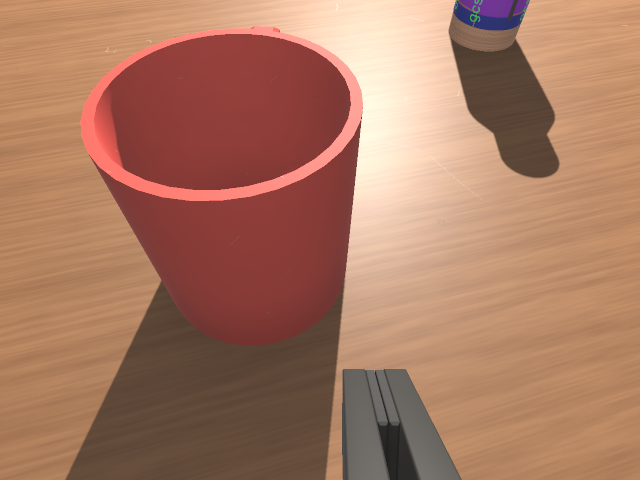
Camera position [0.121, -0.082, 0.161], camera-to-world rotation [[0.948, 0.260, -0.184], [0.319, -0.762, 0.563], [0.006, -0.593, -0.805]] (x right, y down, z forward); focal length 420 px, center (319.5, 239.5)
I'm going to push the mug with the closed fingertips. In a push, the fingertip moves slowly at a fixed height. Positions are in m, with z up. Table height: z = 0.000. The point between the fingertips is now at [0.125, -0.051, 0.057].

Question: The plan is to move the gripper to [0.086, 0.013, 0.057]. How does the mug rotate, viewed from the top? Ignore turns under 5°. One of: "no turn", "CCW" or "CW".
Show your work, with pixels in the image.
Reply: The push goes from [373, 403] to [308, 181].
In the image, it goes mostly up.
The center of mass is at [250, 198]. Projected to the push's height, it's at [243, 160].
The push's line passes right of the center of mass.
Pushing up, right of the center of mass, turns it counterclockwise.
Answer: CCW
